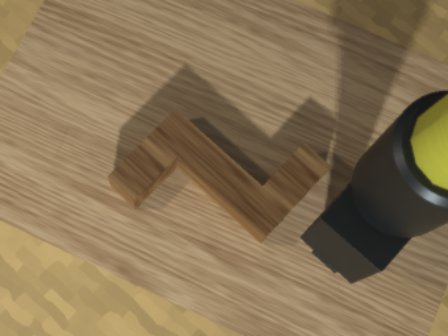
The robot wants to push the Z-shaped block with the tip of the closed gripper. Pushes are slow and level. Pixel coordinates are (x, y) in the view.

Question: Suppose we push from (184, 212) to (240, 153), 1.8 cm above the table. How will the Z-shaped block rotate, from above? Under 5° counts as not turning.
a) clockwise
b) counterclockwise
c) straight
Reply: c
